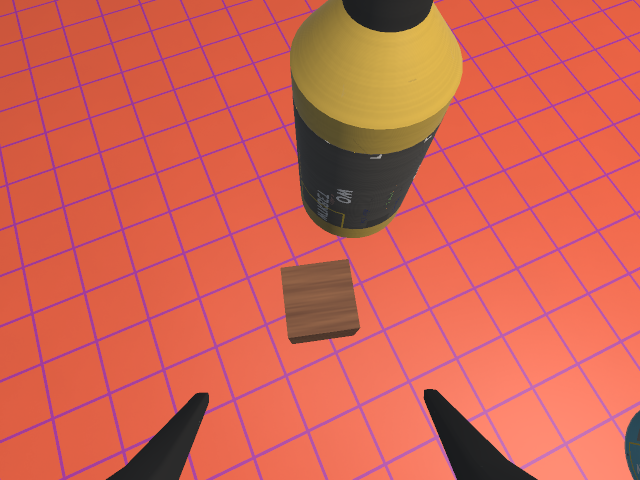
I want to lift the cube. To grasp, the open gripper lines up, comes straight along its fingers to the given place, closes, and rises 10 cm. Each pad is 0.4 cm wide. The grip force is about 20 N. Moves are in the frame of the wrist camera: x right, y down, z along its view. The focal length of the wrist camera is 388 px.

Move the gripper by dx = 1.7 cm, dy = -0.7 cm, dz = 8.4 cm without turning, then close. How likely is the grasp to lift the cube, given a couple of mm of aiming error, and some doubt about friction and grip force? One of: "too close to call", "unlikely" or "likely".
too close to call
